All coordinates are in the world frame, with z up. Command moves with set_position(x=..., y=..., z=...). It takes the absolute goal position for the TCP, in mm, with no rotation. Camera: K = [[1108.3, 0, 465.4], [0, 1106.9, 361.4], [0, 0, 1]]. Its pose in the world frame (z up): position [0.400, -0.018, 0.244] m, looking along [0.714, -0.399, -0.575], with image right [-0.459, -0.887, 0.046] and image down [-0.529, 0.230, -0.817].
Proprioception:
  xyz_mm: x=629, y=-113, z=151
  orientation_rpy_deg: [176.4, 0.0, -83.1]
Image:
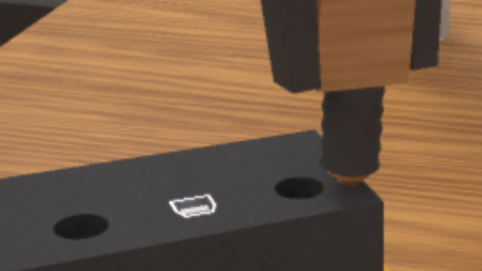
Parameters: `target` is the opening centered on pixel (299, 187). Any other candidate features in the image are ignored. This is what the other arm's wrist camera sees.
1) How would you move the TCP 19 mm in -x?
set_position(x=610, y=-113, z=151)
